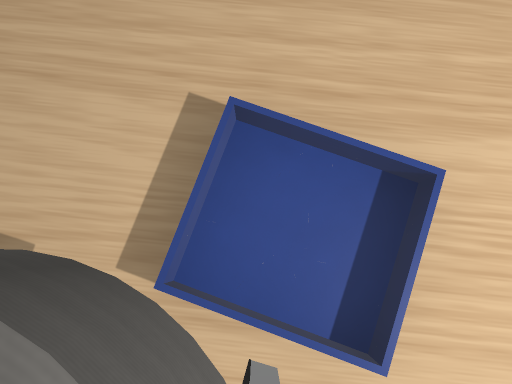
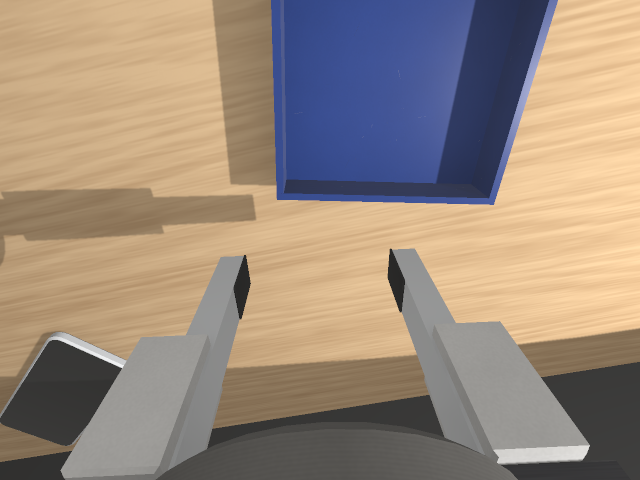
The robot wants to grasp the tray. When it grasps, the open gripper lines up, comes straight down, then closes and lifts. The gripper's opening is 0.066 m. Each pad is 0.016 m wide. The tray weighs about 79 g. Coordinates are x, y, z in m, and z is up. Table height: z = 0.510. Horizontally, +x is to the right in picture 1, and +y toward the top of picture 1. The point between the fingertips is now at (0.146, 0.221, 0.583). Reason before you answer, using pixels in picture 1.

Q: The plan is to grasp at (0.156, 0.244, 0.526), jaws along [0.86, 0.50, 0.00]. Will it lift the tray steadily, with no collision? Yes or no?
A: Open fingertips: (154, 315) and (259, 253)
Their height above the table: 0.016 m
Way in: clear.
The fingers overlap it by 0.011 m from their tips.
Width at the pads: 0.016 m
Once gripped, the pads press on it head-on.
Weight: about 79 g
Center of mass: (299, 230), 0.071 m horizontally from the middle of where it's gripped
The pads can hold that.
Answer: Yes
